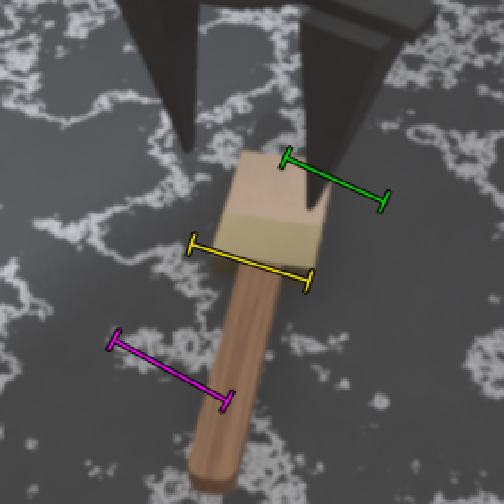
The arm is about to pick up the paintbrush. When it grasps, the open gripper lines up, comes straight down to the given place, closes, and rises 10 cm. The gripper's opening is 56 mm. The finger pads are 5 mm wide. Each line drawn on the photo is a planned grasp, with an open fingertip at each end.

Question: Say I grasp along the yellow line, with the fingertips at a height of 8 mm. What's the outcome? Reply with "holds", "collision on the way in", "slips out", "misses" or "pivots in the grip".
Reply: holds
